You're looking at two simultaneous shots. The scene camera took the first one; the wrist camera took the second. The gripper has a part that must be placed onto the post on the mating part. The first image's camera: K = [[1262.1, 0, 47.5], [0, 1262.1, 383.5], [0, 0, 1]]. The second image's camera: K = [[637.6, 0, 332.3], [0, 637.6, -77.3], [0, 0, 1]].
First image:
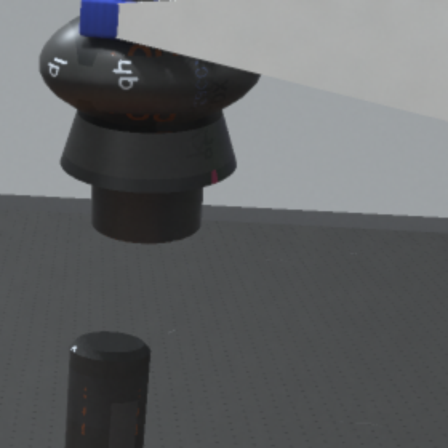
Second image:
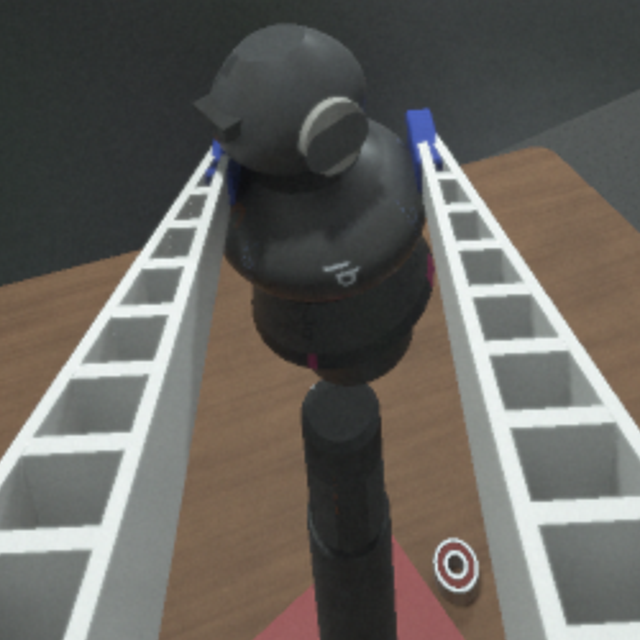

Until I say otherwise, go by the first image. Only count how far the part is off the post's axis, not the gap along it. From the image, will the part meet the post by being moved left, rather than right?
Yes
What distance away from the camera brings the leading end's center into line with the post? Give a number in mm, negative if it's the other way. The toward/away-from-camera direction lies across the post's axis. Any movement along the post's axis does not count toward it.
-3.6
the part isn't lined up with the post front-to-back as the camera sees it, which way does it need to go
forward, toward the camera
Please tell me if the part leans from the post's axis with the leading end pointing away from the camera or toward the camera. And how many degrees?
Away, 10°
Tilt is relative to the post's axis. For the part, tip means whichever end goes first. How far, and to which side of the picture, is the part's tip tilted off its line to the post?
2° to the right
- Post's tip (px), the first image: (110, 341)
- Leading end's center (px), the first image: (146, 222)
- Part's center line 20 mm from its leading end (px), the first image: (148, 152)
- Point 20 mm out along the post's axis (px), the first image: (115, 272)
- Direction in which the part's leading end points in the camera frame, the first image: [0.01, 0.87, 0.49]
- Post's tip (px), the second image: (340, 406)
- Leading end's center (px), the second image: (357, 328)
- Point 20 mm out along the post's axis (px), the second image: (335, 351)
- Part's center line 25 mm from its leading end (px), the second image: (335, 254)
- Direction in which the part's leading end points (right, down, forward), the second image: [0.23, 0.92, 0.30]
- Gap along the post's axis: 33.6 mm
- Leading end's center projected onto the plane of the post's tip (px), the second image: (363, 424)
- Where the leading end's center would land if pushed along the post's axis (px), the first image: (137, 339)
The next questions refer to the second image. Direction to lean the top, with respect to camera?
Away from the camera.
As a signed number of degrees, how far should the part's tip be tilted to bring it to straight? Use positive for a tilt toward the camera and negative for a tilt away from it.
+2°
